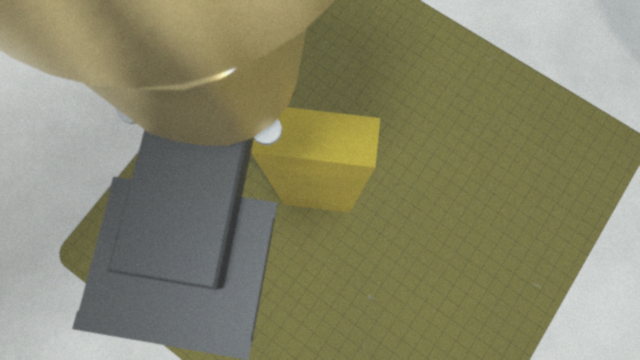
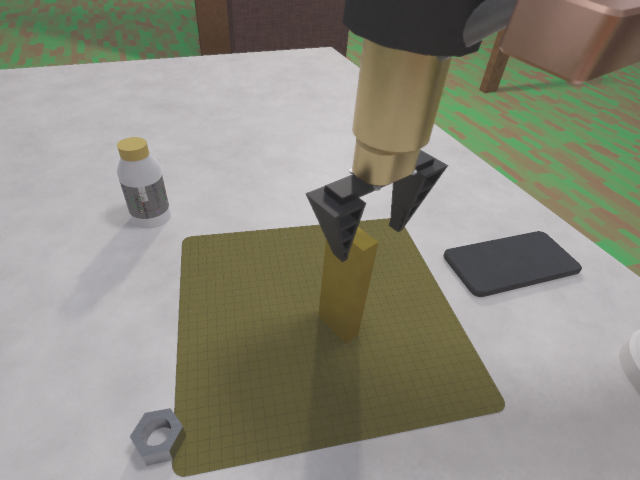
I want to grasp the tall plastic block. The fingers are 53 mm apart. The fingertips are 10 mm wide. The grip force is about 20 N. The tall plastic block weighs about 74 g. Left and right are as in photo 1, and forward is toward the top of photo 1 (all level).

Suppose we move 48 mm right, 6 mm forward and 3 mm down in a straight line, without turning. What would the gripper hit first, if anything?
Nothing
